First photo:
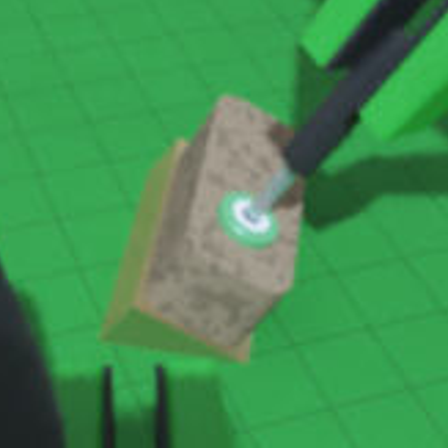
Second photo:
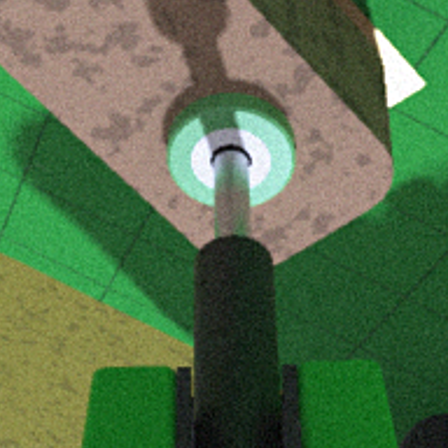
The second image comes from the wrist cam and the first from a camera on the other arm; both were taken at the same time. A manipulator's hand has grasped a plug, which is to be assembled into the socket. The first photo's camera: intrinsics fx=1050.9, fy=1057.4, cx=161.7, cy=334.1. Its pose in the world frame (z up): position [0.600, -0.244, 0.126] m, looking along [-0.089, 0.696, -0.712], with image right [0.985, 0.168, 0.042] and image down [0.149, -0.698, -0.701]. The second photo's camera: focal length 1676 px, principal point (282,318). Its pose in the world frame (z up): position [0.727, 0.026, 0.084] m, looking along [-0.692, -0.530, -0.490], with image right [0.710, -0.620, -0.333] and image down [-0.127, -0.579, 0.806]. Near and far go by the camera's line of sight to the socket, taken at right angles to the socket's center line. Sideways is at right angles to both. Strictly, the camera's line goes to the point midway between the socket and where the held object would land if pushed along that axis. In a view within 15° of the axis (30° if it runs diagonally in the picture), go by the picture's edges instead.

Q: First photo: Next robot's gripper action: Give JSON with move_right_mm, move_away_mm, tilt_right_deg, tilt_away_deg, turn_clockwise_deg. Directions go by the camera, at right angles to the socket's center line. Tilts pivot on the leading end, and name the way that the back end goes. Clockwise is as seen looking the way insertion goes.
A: {"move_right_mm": 0.0, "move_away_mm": 0.0, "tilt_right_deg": -2, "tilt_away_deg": 1, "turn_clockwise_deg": 0}
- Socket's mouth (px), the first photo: (251,215)
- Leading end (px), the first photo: (251,215)
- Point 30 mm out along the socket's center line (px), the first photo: (327,118)
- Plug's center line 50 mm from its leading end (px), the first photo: (394,49)
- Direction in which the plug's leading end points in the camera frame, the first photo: [-0.48, 0.54, 0.69]
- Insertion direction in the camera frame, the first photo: [-0.46, 0.57, 0.68]
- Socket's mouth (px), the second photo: (231,160)
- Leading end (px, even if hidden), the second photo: (231,161)
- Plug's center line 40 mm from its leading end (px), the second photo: (237,415)
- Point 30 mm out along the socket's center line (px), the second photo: (224,342)
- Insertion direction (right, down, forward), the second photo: [0.00, -0.68, 0.74]
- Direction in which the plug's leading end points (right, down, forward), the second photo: [-0.04, -0.67, 0.74]
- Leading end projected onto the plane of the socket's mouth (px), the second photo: (231,160)
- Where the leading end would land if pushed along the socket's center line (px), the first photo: (251,215)
